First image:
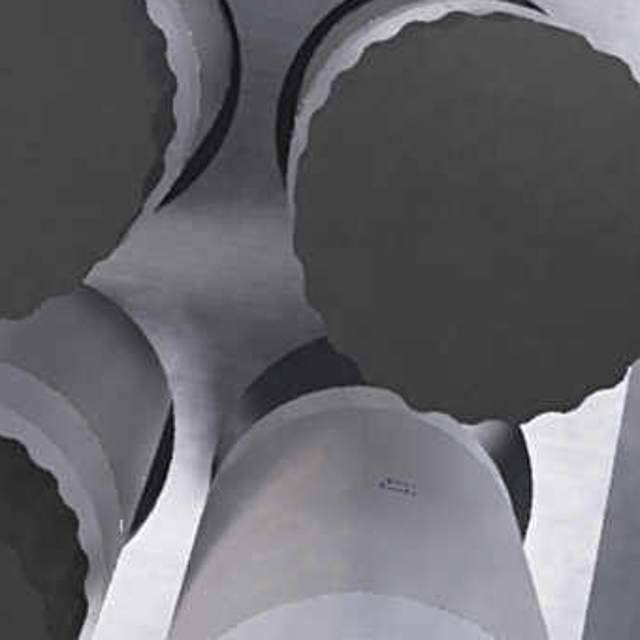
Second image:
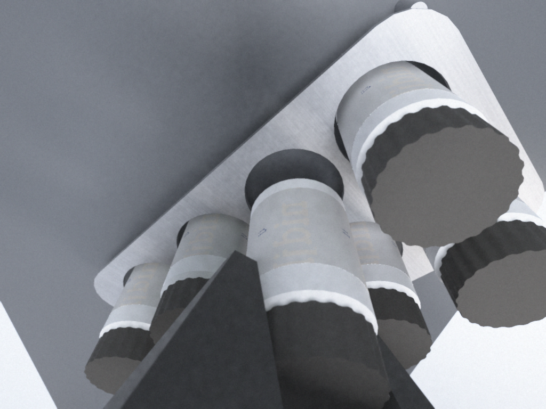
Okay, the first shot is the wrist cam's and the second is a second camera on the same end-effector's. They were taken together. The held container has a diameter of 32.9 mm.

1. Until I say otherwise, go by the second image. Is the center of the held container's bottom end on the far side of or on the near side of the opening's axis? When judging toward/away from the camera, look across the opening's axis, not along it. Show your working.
The second image: leading end at (297, 215), opening at (293, 194)
The first image: leading end at (357, 535), opening at (372, 491)
Let g be the gap along the axis, d the offset away from the second image's camera, and s the offset to the right in the second image
s ≈ 1.0 mm
In the second image it looks 7.5 mm out along the axis: 0.54 g + 0.84 d - 0.01 s = 7.5
In the first image it looks 4.0 mm out along the axis: 0.44 g - 0.73 d + 0.52 s = 4.0
Solving: g = 11.0 mm, d = 1.9 mm
Final answer: Far side
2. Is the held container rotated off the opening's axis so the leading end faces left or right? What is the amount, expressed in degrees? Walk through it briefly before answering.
Leading end at (297, 215)
50 mm back along its center line: (308, 347)
If it were straight, that would be at (303, 344)
The difference has a component of 5.1 px right
At about 4.36 px/mm, that's 5.1 / 4.36 = 1.2 mm
Its tail end leans asin(1.2 / 50) = 1° that way, so its leading end points left
Final answer: 1° left
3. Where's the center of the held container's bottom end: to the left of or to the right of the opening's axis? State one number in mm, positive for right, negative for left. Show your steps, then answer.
Leading end at (297, 215), opening at (293, 194)
Gap along the axis ≈ 11.0 mm
Pushed straight in, it lands at (296, 198)
Its miss has a component of 2.7 px right
Scale that way ≈ 2.64 px/mm
Offset = 2.7 / 2.64 = 1.0 mm
Final answer: 1.0
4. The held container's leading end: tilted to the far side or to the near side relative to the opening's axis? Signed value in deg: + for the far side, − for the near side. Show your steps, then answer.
If it were straight, the held container would be seen about 37° from end-on
It's seen about 38° from end-on
Its tail end leans 38 - 37 = 1° to the far side, so its leading end points to the near side
Final answer: -1
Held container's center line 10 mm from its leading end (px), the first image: (357, 589)
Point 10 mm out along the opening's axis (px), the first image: (376, 536)
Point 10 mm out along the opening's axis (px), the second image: (294, 209)
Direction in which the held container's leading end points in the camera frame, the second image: [0.02, -0.59, 0.81]
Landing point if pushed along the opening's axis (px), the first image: (354, 485)
